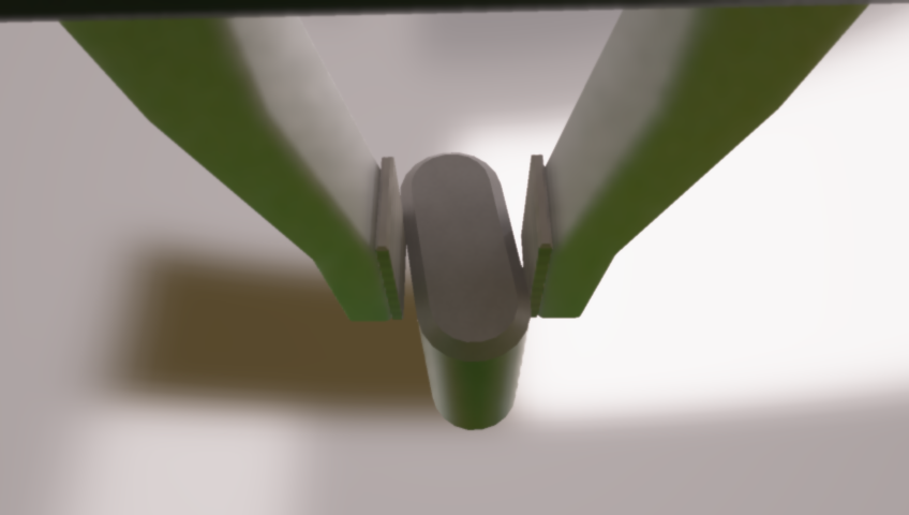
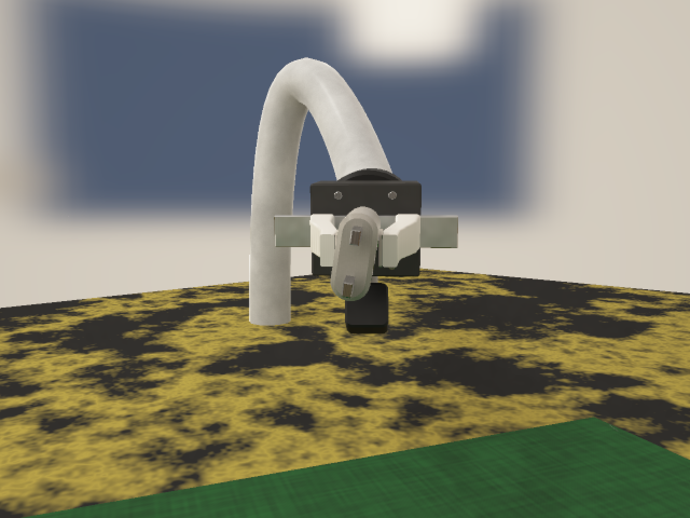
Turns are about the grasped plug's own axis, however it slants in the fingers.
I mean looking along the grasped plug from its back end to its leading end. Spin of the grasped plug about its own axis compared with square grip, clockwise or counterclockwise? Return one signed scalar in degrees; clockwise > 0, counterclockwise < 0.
-9
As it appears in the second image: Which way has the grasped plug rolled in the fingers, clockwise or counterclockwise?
Clockwise
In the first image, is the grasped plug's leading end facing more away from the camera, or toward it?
Away
